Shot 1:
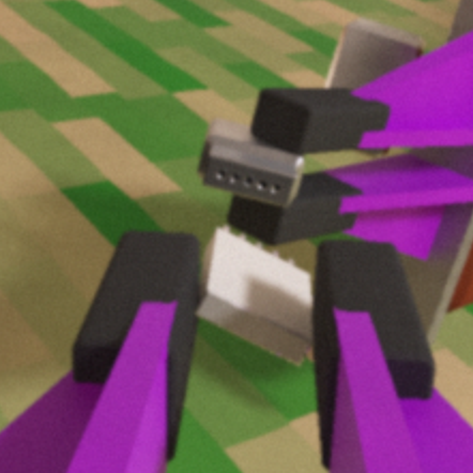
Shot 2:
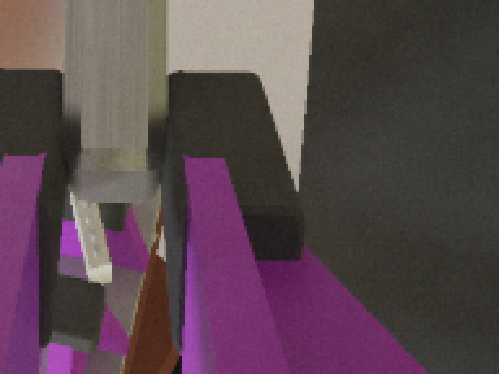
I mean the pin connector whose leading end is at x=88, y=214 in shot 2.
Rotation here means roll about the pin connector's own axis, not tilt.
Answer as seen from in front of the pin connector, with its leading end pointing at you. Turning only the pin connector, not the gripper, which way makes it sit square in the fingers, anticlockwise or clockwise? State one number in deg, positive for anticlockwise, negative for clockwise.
-25.9
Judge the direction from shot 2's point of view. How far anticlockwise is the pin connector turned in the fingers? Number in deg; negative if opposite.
25.9
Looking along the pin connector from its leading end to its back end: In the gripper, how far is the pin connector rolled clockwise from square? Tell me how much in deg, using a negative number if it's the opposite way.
-25.9
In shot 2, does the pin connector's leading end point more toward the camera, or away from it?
toward
